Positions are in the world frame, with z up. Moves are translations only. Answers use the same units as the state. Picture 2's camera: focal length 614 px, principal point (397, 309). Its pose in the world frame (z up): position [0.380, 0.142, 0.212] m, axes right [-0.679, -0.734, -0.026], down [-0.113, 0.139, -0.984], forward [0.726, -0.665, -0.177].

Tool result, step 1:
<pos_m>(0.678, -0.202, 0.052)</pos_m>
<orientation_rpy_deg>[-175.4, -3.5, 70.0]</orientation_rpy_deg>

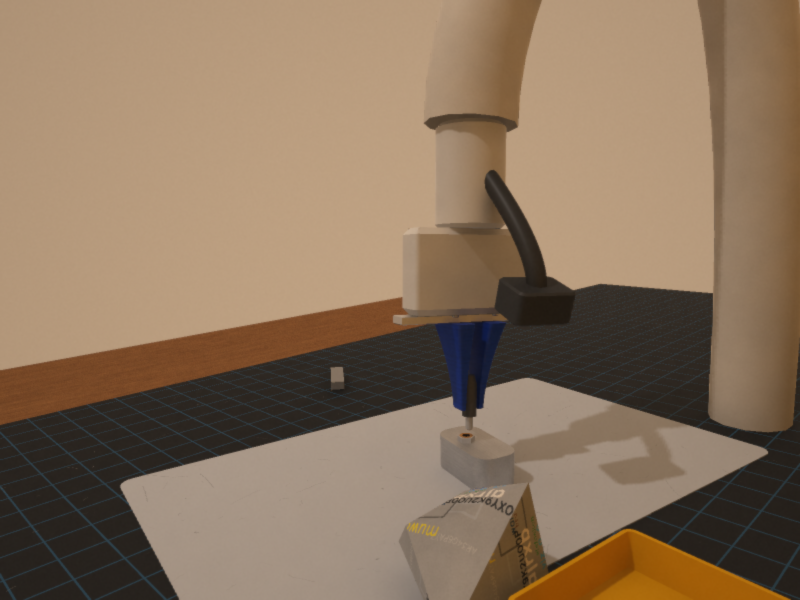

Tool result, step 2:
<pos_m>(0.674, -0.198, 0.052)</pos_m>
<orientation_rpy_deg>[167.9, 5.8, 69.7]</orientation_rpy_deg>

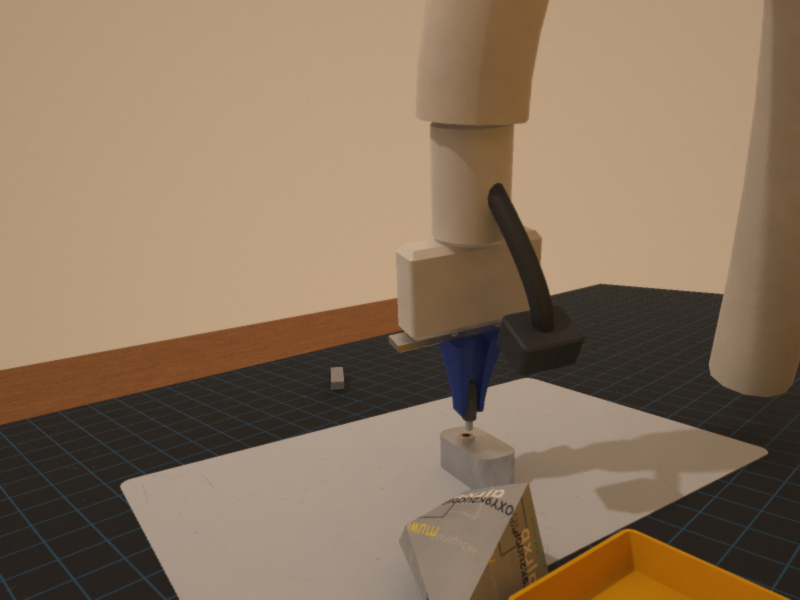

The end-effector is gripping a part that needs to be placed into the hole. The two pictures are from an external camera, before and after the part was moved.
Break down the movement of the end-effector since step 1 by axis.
(-0.004, 0.004, 0.000)
